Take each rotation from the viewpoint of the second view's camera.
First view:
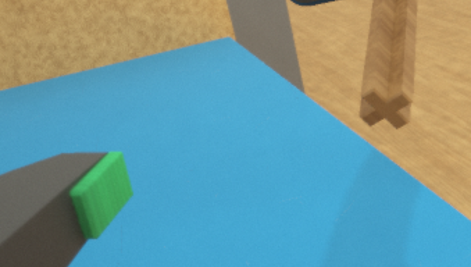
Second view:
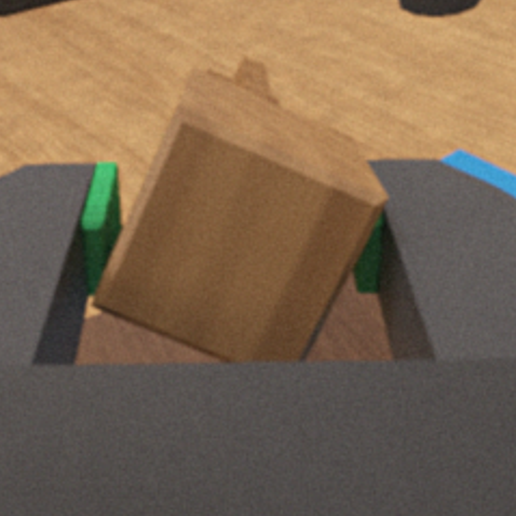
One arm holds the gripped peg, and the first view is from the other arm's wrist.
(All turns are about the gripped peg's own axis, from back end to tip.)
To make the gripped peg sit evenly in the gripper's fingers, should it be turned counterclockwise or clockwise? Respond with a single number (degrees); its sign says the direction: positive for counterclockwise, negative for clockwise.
25
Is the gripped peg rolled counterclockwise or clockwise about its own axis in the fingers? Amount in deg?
25° clockwise
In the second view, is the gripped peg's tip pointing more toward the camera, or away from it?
away
